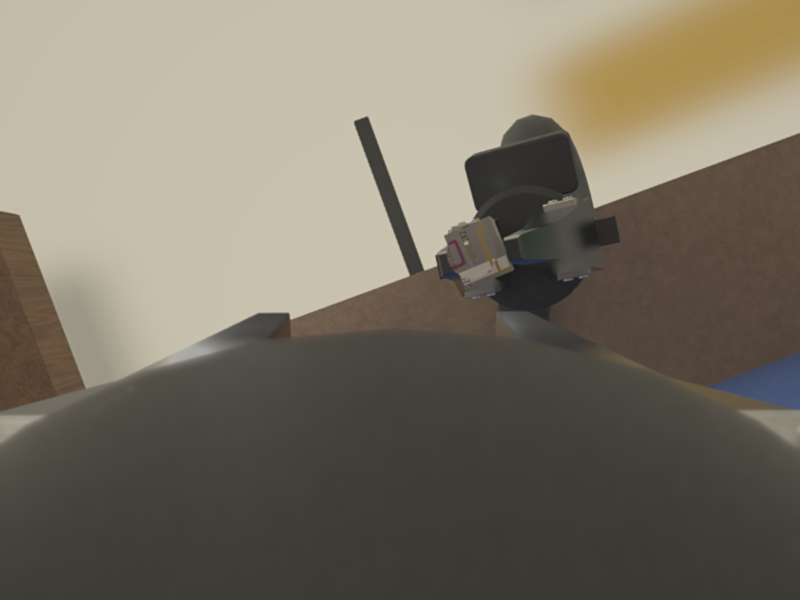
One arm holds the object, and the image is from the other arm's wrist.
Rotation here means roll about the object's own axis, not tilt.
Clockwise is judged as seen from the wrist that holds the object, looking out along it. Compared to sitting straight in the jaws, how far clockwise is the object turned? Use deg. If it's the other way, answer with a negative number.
+11
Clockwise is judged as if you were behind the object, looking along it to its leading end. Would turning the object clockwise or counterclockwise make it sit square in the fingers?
Counterclockwise
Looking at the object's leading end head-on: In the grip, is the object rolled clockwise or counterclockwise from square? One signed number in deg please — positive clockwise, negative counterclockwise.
-11
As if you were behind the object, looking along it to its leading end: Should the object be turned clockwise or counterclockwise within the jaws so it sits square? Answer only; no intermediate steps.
Counterclockwise
